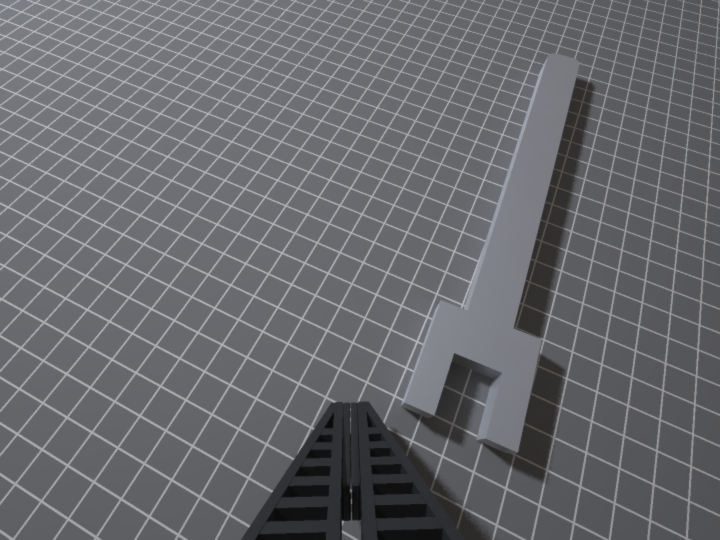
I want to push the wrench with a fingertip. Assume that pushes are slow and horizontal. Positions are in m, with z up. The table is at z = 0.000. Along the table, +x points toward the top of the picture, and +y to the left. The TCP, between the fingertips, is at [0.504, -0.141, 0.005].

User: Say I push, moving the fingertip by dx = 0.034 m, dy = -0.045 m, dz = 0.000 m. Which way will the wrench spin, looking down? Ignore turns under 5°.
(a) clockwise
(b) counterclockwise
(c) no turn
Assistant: b

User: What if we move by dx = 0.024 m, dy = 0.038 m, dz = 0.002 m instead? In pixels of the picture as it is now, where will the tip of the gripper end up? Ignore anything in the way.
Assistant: [238, 338]
